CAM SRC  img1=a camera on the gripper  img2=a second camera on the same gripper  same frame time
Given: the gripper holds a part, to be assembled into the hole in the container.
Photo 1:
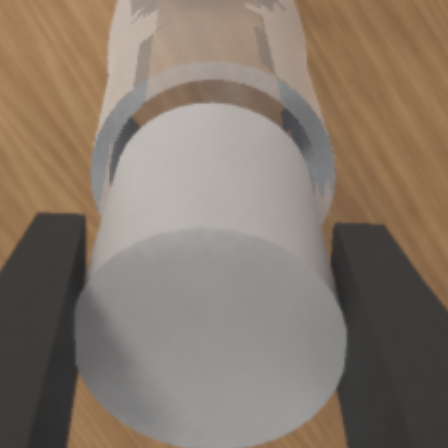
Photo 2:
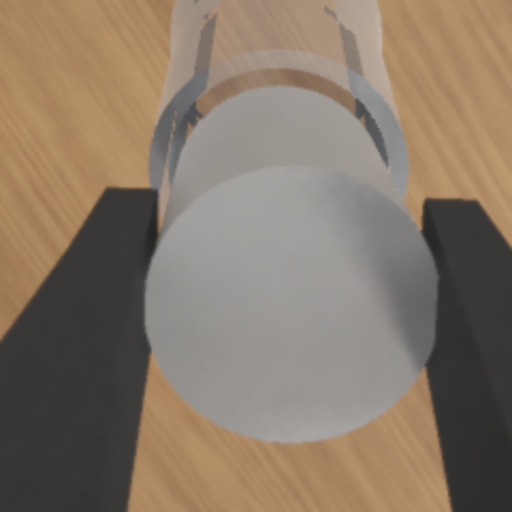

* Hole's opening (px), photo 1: (212, 176)
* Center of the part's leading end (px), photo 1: (212, 189)
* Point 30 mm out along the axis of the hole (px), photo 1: (218, 303)
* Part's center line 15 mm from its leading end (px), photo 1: (210, 259)
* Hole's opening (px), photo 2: (277, 170)
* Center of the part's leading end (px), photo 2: (279, 186)
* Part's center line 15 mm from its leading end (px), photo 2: (285, 240)
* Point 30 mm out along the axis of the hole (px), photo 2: (279, 311)
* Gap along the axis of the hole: 4.0 mm
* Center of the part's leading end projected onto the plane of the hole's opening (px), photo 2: (278, 170)
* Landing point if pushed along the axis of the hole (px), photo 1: (211, 176)

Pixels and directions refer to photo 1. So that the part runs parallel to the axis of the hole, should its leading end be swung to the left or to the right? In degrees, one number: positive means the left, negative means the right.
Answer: 2

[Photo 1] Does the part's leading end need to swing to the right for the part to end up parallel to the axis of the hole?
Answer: No

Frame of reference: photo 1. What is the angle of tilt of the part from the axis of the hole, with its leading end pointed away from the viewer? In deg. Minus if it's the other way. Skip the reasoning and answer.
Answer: -6

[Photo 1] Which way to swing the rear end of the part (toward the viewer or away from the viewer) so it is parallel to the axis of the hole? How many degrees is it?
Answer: Toward, 6°

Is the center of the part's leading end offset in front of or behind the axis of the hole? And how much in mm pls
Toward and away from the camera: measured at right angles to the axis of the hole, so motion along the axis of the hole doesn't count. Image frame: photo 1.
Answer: In front, 0.1 mm
